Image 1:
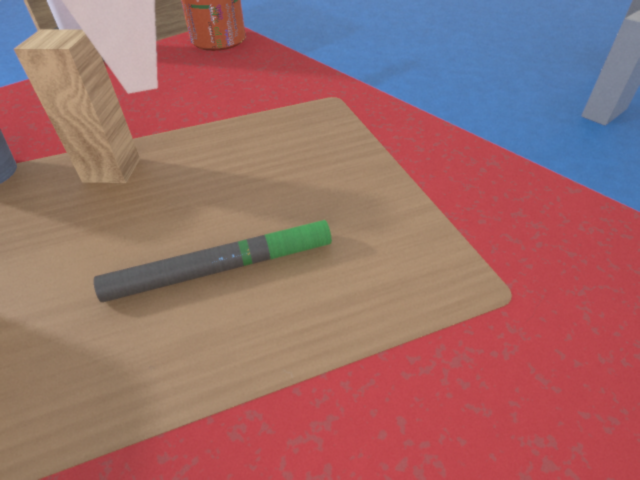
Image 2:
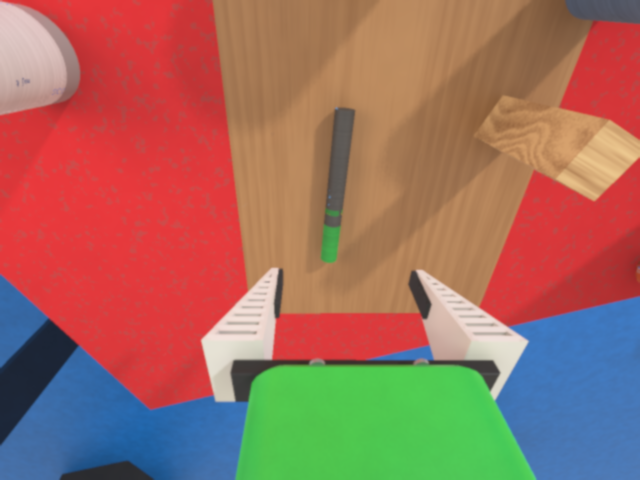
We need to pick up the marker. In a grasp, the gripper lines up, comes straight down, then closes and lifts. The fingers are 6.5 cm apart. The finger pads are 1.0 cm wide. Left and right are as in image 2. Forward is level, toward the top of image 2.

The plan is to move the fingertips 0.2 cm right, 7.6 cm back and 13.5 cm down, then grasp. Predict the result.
It's held firmly, and lifts cleanly.

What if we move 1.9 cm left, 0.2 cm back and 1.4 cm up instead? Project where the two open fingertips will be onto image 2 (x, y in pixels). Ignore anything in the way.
[241, 297] and [378, 298]

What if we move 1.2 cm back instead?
[284, 293] and [406, 294]

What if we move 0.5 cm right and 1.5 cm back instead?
[294, 296] and [414, 298]
